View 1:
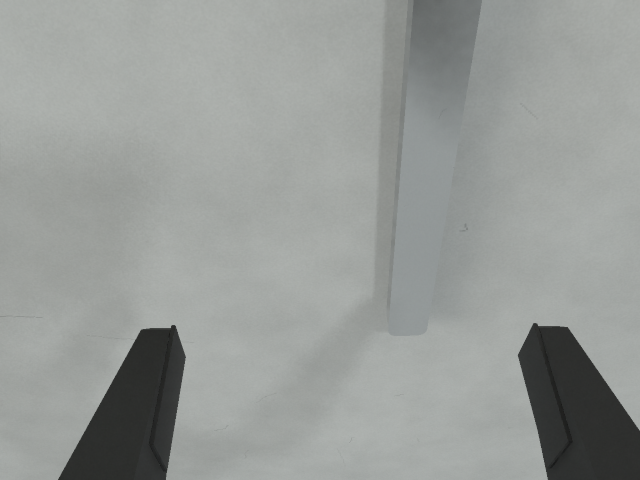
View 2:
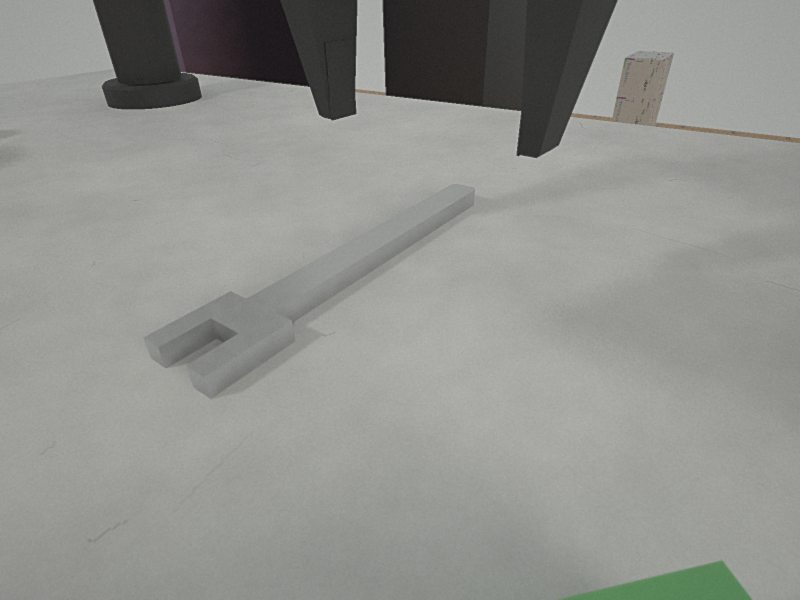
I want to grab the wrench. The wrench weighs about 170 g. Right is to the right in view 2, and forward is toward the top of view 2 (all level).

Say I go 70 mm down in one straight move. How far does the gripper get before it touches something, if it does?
About 54 mm
